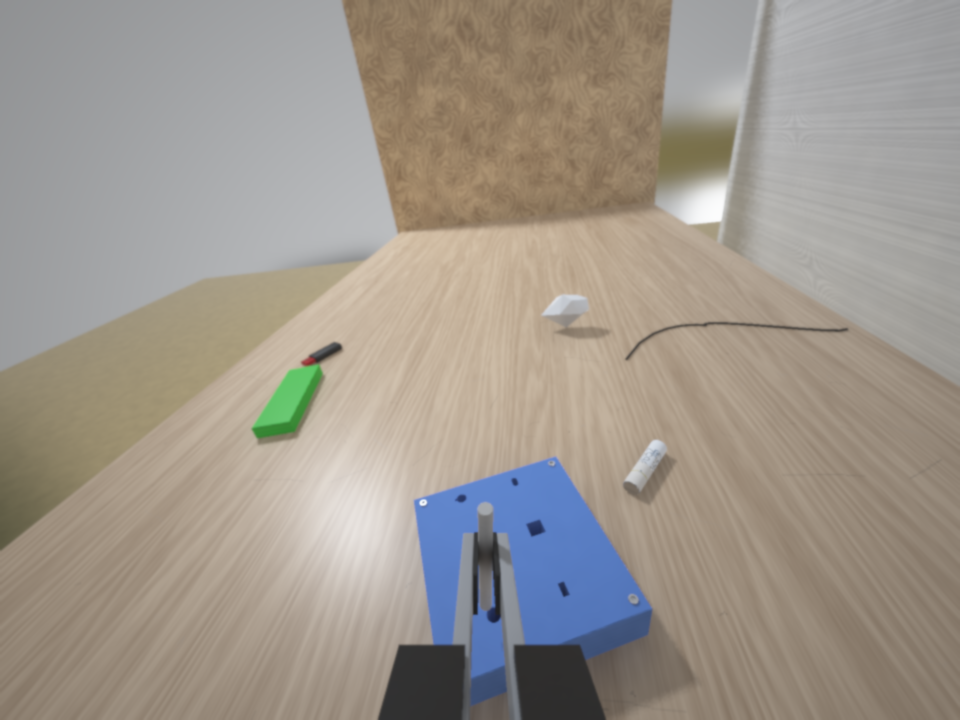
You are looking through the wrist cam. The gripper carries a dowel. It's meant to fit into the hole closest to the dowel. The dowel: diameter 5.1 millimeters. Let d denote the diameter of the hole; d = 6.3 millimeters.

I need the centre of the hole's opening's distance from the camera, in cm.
19.9 cm
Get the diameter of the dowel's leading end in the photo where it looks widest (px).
13 px
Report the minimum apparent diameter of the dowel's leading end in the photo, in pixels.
12 px
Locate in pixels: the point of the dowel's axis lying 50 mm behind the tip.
(485, 535)
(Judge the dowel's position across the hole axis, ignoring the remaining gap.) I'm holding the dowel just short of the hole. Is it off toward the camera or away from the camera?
It's off toward the camera.
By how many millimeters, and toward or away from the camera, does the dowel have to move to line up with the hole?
1.3 mm away from the camera.
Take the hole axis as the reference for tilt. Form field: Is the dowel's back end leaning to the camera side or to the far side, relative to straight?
The back end leans 5° to the camera side.
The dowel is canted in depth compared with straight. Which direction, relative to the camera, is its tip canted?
Away from the camera
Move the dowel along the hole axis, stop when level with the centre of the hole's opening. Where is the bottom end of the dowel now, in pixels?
(489, 619)
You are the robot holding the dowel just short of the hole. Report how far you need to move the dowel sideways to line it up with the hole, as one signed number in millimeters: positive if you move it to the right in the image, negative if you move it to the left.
+2.4 mm
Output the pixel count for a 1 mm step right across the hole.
2.3
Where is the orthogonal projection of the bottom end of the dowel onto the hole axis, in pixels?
(490, 599)
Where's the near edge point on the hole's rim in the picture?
(495, 622)
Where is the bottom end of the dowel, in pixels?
(485, 604)
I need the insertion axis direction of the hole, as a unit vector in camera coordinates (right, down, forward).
[0.14, 0.85, 0.50]
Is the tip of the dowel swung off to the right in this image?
No.
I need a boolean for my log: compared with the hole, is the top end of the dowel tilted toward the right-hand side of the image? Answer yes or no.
yes
